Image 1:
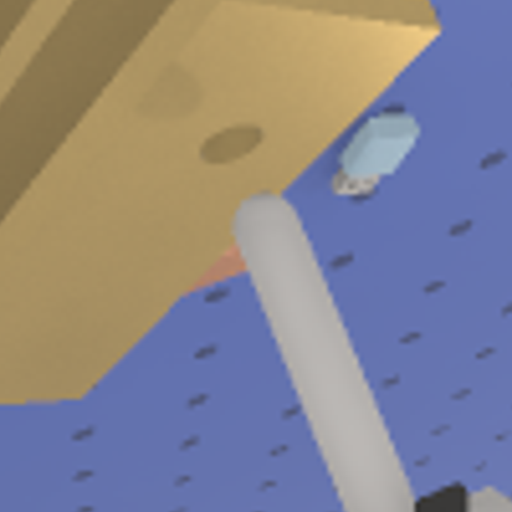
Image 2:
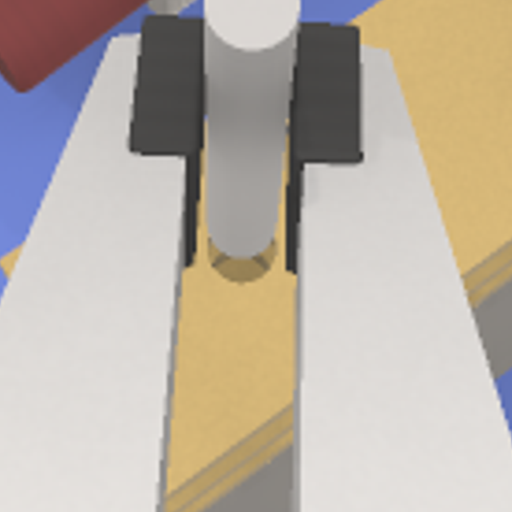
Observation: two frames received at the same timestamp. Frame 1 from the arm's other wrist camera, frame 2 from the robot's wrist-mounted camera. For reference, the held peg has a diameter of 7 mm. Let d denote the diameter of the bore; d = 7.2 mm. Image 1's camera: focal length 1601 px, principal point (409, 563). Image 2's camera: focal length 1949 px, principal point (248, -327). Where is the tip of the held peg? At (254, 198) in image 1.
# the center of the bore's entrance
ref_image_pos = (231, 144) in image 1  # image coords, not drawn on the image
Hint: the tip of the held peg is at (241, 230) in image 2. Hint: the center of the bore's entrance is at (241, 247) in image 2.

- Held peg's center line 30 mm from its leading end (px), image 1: (358, 452)
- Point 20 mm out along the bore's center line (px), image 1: (298, 308)
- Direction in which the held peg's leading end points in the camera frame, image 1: [-0.37, -0.91, 0.20]
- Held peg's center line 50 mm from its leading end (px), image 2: (249, 66)
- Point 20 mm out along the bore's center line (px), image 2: (244, 194)
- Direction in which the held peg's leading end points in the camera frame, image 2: [-0.02, 0.51, 0.86]
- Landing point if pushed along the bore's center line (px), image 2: (240, 247)
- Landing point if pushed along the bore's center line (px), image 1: (232, 143)
